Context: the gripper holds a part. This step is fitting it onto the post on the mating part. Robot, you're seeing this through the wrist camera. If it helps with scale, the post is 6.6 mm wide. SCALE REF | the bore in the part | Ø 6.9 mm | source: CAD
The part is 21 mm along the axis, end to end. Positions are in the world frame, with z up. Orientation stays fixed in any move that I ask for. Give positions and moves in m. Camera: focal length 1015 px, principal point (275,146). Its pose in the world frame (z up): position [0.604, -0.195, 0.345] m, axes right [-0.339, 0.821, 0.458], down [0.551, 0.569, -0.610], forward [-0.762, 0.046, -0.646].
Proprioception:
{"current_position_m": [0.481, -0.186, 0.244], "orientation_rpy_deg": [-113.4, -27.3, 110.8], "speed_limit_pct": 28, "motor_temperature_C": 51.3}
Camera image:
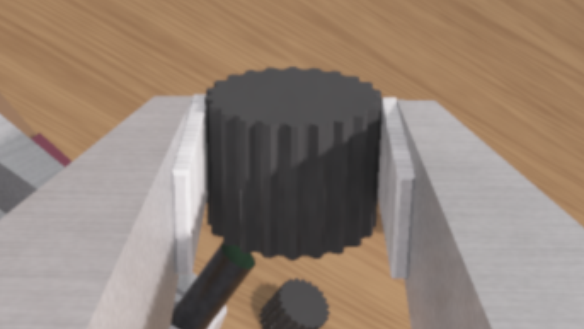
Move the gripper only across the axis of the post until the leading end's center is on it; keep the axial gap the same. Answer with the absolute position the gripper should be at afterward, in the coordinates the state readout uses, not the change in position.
[0.482, -0.190, 0.244]
